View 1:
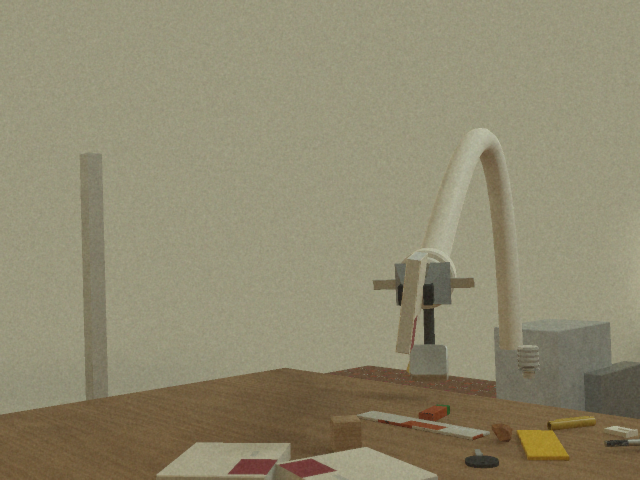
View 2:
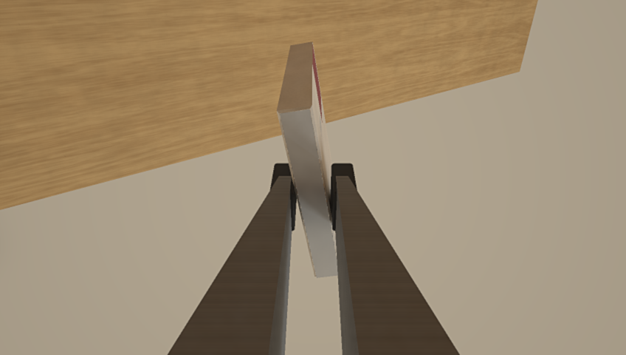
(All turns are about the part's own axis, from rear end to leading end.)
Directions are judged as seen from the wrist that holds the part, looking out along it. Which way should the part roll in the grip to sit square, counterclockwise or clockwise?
clockwise
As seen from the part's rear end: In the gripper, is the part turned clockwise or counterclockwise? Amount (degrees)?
counterclockwise, 9°
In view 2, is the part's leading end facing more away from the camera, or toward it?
away
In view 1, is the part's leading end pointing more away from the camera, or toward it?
toward
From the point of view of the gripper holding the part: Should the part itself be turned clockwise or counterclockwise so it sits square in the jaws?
clockwise
